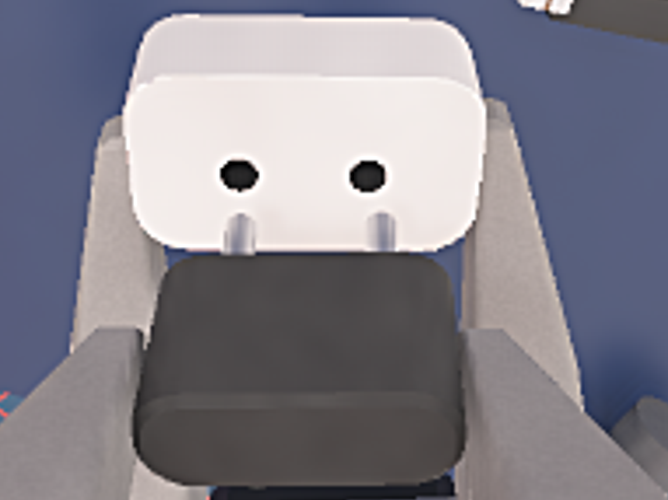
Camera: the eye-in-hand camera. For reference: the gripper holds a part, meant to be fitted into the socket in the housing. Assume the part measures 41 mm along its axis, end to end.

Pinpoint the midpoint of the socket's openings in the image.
(304, 176)
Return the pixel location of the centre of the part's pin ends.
(311, 223)
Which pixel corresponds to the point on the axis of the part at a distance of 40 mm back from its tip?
(298, 440)
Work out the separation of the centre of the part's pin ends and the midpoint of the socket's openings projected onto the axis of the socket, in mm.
14.7 mm
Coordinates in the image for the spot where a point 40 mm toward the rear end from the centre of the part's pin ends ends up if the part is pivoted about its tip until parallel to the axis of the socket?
(313, 433)
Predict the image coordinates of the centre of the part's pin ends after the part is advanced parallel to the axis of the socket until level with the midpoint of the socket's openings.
(310, 166)
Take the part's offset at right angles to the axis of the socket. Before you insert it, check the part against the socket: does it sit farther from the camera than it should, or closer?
Closer
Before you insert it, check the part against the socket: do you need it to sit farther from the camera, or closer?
Farther
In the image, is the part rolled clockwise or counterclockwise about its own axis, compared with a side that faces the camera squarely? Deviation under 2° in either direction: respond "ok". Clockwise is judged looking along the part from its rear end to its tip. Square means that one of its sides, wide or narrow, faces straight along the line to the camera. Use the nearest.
counterclockwise
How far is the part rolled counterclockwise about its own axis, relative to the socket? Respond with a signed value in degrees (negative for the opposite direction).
3.1
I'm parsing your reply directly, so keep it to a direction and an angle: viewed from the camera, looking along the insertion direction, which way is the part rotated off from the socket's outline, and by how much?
counterclockwise 3.1°
